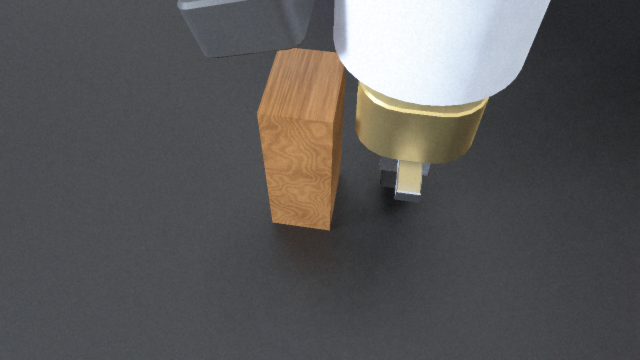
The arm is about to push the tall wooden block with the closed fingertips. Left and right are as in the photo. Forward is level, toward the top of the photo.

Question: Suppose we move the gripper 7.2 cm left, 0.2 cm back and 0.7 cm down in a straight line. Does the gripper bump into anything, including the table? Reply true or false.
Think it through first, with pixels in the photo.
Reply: Path of the gripper's tip: (397, 179) to (264, 189)
Height above the table: 0.6 cm to -0.1 cm
After 0.9 cm, the body of the gripper hits the tall wooden block at (335, 123).
Answer: true
